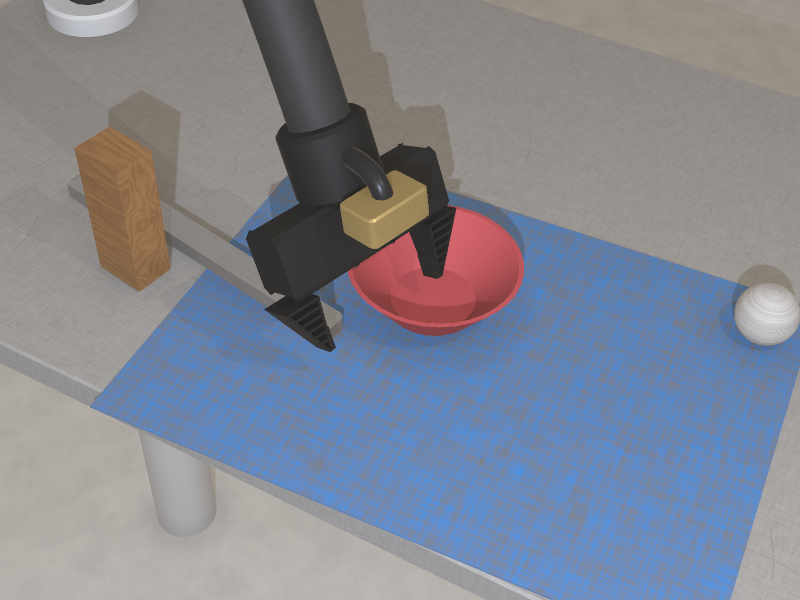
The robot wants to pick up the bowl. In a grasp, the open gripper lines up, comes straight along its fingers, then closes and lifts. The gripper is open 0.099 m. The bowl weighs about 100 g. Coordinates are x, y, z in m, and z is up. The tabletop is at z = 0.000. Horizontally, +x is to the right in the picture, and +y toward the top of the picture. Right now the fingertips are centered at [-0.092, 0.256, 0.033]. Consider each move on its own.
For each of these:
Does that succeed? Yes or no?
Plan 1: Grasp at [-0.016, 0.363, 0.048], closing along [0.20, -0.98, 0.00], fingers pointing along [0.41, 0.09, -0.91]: No
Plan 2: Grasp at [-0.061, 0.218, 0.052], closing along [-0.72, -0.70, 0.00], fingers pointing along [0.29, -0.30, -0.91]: No
